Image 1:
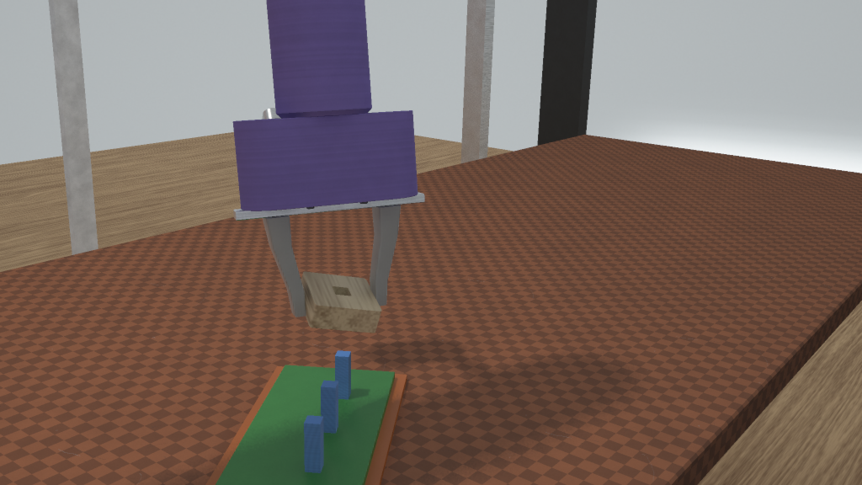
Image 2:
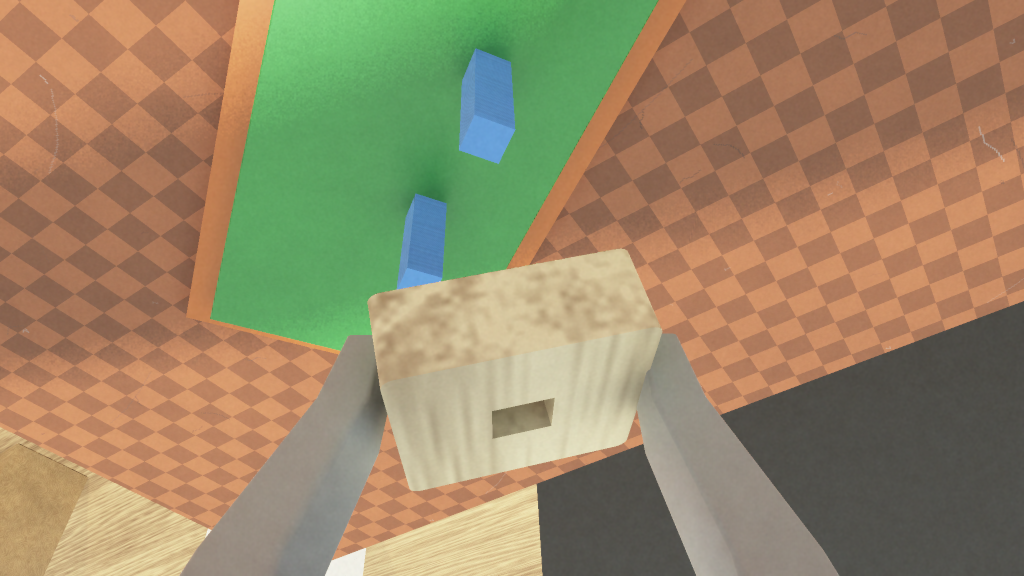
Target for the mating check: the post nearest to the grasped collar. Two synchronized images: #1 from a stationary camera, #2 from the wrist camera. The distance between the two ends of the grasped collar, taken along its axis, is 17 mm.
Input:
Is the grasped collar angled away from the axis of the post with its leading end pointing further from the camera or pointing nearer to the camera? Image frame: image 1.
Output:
further
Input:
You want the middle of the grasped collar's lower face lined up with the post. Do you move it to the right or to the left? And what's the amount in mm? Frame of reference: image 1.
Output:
left, 4.3 mm
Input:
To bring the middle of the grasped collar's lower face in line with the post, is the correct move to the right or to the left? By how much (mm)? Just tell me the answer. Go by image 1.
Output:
left, 4.3 mm
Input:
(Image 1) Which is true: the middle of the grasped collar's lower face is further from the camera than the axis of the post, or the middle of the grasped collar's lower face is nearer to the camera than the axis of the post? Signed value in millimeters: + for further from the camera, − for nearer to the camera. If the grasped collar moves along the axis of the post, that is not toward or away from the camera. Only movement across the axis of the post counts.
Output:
-8.8
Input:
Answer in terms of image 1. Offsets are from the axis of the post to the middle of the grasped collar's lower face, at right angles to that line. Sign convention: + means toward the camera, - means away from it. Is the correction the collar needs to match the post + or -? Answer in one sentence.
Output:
The correction is -.
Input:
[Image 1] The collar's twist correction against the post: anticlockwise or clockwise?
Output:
The twist correction is clockwise.
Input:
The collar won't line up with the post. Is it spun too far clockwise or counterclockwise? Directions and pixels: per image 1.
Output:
It's spun 24° too far counterclockwise.
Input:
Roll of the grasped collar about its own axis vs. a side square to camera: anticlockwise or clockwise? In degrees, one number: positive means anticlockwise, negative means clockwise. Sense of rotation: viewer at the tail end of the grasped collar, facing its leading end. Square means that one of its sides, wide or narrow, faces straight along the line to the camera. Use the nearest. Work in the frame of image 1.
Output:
+20
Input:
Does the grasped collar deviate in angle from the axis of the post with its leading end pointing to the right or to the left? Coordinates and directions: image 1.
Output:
left
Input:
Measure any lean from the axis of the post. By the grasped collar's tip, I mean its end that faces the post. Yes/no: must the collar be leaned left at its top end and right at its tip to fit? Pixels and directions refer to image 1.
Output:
yes
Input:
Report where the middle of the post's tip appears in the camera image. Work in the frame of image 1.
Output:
[329, 384]
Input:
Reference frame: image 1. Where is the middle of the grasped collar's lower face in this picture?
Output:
[335, 312]
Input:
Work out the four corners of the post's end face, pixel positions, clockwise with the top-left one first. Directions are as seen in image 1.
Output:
[323, 380], [338, 381], [335, 387], [320, 386]
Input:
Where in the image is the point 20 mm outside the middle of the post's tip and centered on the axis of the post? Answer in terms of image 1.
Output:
[329, 357]
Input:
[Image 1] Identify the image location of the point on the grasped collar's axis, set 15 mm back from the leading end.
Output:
[341, 293]
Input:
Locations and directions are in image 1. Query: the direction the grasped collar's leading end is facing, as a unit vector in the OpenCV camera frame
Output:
[-0.28, 0.89, 0.37]
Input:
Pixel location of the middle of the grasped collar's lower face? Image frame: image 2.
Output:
[501, 341]
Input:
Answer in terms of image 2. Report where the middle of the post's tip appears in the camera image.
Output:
[486, 140]
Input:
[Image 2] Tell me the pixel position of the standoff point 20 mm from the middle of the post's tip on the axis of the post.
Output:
[487, 189]
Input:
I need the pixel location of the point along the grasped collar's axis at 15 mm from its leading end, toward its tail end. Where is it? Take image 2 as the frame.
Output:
[520, 411]
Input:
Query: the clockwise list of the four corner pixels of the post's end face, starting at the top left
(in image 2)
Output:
[474, 114], [515, 129], [498, 163], [459, 150]
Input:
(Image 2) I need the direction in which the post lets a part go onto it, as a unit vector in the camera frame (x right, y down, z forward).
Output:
[-0.03, -0.69, 0.72]
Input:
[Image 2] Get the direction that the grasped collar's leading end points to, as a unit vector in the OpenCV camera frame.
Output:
[-0.23, -0.78, 0.58]
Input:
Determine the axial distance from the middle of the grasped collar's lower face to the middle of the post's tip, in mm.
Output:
55.6 mm
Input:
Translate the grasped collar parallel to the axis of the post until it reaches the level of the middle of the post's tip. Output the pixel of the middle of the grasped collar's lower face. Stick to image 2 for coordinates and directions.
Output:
[497, 173]
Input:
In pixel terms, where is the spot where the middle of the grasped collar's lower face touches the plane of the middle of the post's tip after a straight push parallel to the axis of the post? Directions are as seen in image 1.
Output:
[335, 389]
